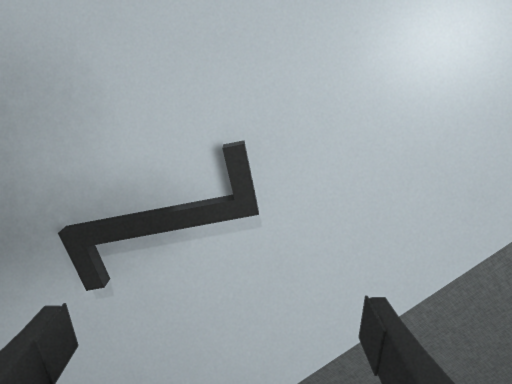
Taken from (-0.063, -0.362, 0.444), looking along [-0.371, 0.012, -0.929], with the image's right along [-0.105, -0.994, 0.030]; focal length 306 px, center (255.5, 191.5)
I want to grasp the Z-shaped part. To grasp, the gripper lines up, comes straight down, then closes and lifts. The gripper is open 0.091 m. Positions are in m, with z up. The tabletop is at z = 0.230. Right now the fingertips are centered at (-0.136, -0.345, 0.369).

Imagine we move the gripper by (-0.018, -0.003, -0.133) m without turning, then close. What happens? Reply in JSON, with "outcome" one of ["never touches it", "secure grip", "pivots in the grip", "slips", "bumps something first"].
{"outcome": "bumps something first"}

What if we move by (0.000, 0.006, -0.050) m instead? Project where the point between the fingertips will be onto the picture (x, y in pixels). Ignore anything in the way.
(215, 241)

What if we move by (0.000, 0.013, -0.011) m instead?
(184, 300)

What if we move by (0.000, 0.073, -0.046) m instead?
(69, 260)

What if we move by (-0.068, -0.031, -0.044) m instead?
(302, 348)

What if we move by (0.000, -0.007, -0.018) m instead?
(241, 281)

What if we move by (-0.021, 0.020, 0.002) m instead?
(168, 379)
